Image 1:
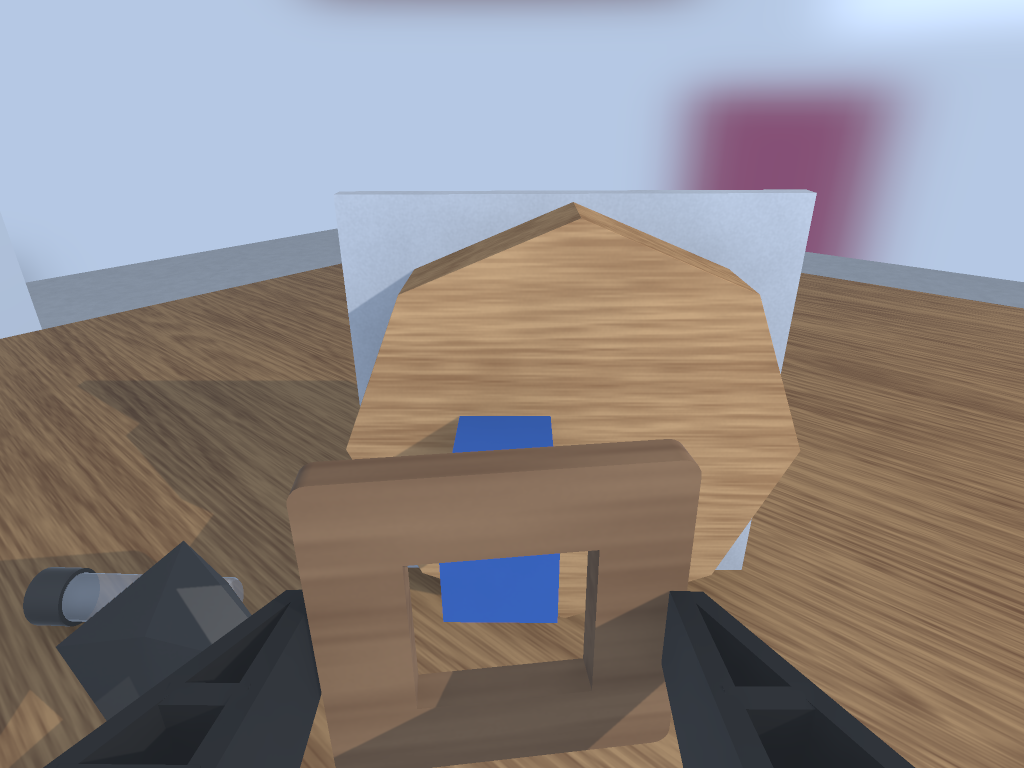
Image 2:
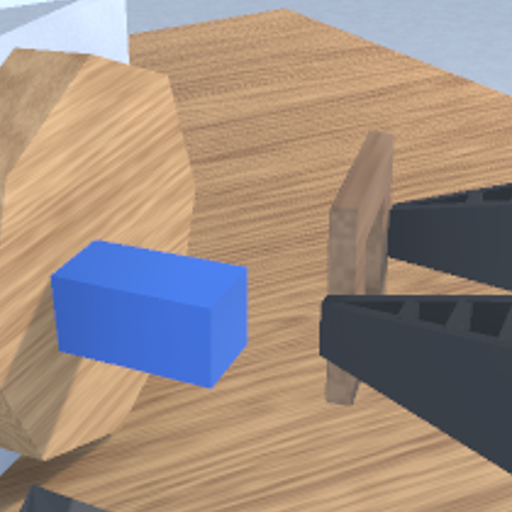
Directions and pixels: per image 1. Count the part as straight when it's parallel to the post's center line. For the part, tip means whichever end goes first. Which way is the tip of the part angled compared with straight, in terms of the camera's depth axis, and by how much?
Away from the camera, 2°
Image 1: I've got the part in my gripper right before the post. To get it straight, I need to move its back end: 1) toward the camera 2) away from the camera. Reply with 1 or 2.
2
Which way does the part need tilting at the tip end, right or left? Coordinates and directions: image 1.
Right
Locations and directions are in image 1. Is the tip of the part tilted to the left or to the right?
The tip is tilted to the left.
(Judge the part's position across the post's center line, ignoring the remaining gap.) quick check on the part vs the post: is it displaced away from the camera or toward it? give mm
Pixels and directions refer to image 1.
toward the camera, 22 mm
